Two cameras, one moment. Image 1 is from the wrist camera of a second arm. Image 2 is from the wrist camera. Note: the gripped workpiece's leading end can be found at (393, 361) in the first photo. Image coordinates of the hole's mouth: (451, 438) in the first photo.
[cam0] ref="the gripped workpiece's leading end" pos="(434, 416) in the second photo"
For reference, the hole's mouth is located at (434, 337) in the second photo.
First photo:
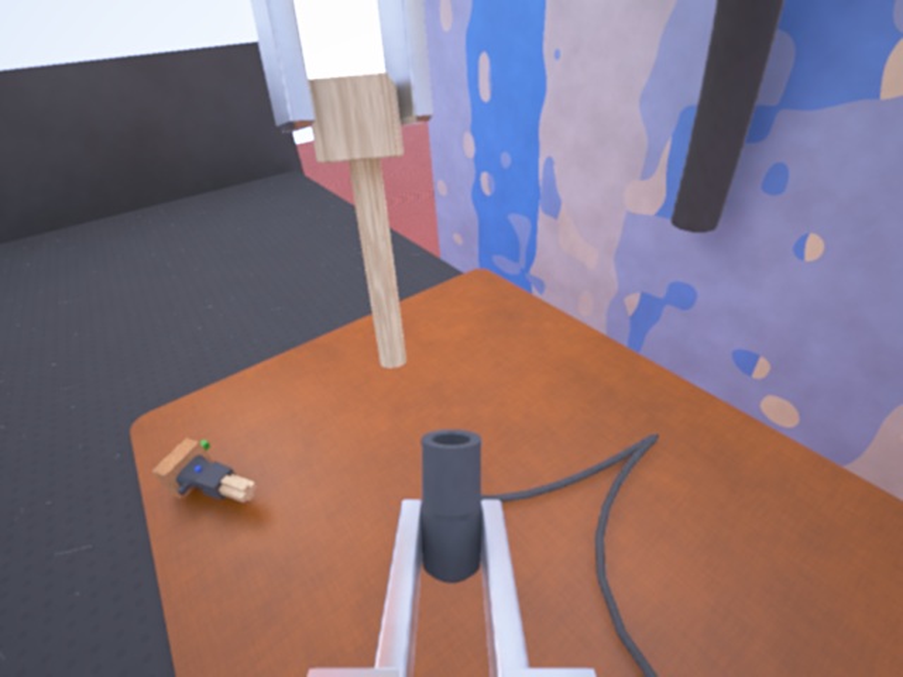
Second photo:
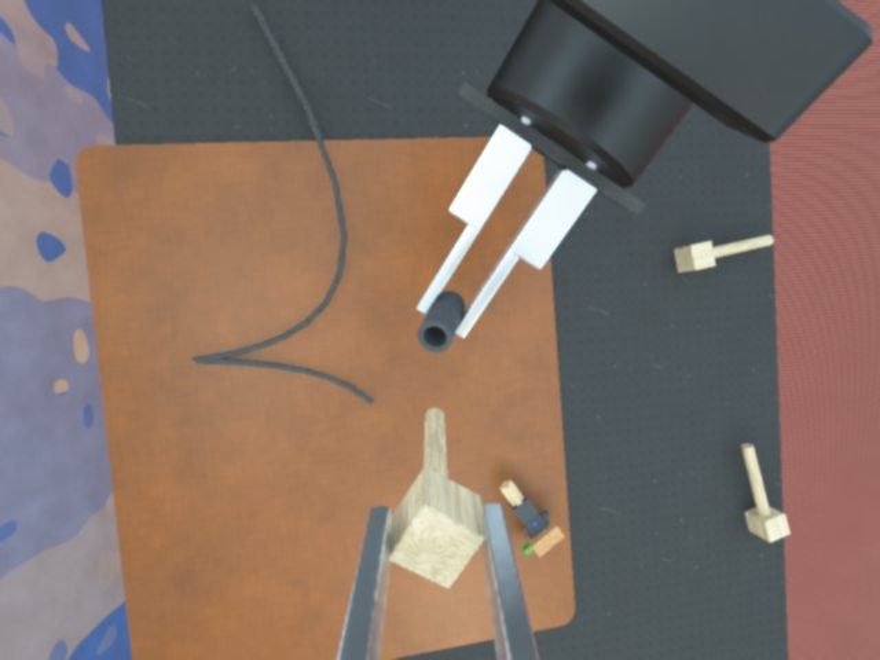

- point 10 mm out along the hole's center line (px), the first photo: (451, 403)
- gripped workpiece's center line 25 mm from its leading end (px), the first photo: (383, 290)
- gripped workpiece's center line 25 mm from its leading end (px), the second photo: (435, 444)
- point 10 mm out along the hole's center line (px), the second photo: (429, 347)
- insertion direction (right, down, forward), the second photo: [0.21, -0.46, 0.86]
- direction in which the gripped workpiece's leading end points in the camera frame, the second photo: [-0.02, -0.25, 0.97]
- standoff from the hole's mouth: 17.9 mm
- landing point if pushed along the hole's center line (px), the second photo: (442, 393)
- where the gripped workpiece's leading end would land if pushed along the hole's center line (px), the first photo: (394, 414)
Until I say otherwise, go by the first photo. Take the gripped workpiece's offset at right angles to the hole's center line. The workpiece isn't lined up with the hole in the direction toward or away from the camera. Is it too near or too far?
Too far
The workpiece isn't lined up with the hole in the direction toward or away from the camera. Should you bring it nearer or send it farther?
Nearer
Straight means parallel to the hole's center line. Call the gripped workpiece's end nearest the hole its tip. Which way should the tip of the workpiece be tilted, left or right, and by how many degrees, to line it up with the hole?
Left, 6 degrees
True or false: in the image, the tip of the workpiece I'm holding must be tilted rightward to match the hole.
False
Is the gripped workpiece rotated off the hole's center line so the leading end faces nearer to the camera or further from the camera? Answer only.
further
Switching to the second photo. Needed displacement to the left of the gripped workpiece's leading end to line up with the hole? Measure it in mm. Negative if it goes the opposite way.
13.8
